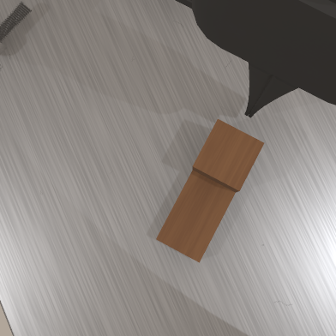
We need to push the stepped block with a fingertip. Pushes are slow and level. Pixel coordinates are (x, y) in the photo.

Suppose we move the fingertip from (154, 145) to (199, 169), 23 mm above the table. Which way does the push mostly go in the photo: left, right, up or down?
right

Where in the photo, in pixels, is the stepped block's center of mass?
(215, 179)

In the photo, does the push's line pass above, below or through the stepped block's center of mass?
Through it

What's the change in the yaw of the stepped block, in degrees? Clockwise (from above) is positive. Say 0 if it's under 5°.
0
